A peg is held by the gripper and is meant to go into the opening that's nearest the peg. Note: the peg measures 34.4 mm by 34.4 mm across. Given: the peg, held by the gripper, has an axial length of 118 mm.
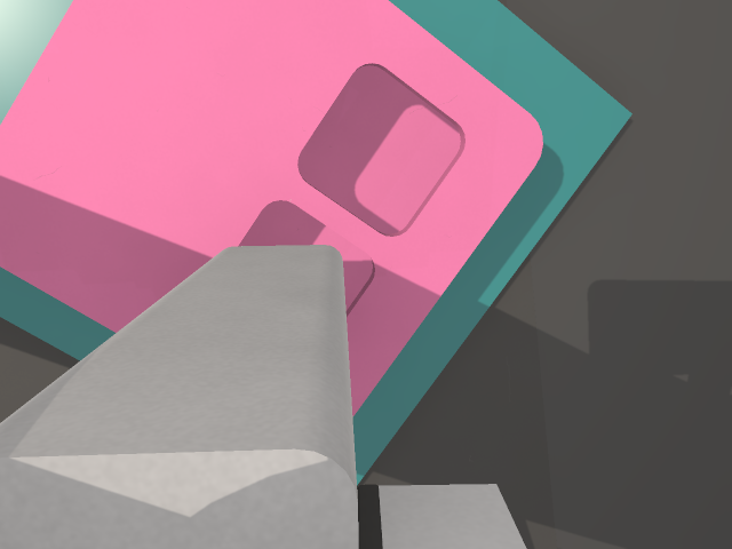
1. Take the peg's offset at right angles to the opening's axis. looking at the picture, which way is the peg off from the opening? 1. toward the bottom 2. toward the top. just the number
1
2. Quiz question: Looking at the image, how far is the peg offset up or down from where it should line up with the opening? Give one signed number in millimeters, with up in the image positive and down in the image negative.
-5.1 mm
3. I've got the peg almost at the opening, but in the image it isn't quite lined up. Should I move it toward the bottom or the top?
top
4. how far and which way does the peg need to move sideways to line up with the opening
3.5 mm right
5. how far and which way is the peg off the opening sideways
3.5 mm left
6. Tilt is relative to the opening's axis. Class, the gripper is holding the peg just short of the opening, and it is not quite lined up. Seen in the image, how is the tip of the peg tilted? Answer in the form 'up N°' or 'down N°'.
down 2°
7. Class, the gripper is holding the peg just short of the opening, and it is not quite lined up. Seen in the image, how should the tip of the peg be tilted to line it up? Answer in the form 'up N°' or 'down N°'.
up 2°
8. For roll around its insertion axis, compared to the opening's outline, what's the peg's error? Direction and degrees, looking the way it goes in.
Counterclockwise 36°
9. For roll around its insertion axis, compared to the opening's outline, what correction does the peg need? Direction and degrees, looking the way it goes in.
Clockwise 36°
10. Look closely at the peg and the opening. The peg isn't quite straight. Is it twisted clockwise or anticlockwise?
anticlockwise
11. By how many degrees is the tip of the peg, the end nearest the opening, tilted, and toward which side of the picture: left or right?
4° to the right
